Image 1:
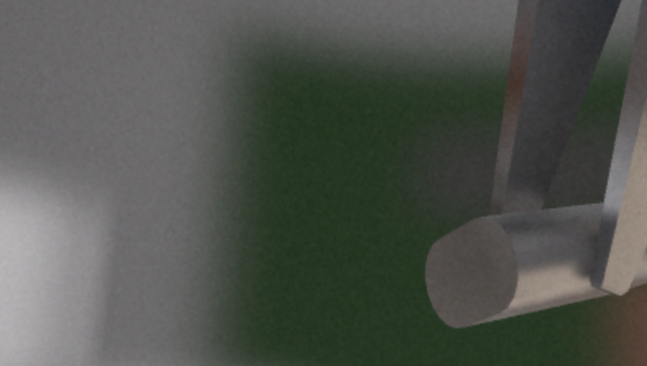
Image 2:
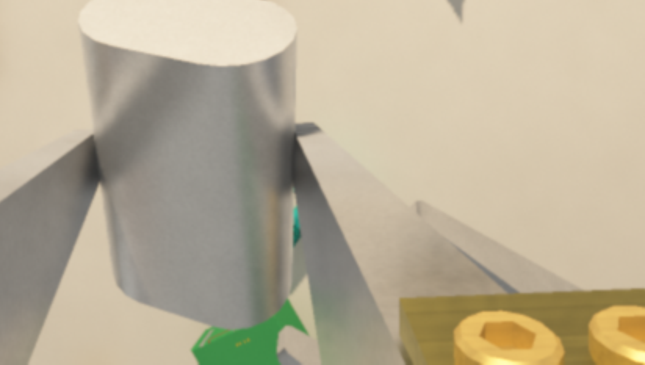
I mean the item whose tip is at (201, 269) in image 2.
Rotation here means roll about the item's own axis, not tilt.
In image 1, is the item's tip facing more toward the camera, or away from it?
toward
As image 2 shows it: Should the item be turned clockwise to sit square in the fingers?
no
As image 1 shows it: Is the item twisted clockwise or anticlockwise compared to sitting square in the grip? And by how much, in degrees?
anticlockwise, 22.6 degrees
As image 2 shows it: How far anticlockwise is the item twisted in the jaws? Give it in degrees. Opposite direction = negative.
-22.6
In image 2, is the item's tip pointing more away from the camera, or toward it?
away
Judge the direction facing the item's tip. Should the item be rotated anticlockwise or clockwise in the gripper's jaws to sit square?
clockwise
